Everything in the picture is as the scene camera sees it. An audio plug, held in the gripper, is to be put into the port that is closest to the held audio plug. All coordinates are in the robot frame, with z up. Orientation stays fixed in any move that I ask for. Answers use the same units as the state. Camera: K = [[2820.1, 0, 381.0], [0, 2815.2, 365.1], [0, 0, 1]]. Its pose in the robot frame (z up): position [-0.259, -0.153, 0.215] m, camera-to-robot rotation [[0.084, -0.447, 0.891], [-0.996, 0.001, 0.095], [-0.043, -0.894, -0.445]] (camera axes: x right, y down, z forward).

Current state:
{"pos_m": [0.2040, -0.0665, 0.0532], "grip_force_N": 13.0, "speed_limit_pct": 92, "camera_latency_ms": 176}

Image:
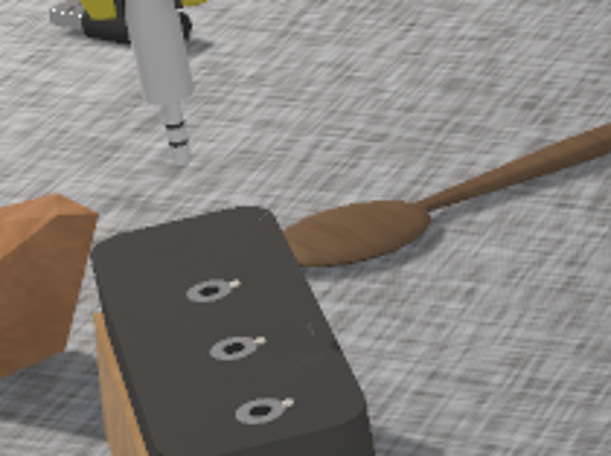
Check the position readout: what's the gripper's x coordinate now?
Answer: 0.2040
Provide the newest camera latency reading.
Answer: 176 ms
